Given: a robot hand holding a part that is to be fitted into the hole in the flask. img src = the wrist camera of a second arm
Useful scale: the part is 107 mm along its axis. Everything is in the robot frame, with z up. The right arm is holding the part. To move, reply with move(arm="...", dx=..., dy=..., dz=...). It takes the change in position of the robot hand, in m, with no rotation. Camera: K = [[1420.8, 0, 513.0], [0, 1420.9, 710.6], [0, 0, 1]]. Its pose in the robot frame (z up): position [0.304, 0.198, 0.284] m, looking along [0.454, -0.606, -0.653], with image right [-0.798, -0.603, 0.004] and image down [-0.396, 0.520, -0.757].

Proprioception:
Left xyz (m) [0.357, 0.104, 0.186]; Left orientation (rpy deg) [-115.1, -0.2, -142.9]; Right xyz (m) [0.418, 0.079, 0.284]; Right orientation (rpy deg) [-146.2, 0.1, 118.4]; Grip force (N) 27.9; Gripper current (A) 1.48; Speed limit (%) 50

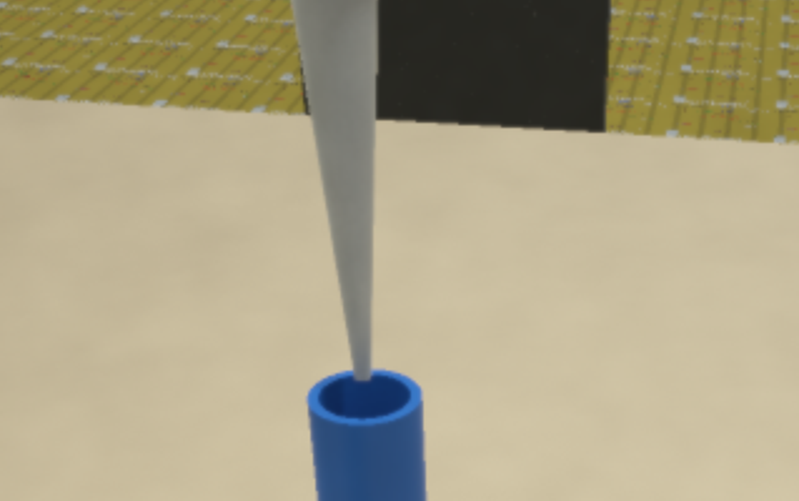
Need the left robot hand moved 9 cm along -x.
move(arm="left", dx=-0.090, dy=0.000, dz=0.000)
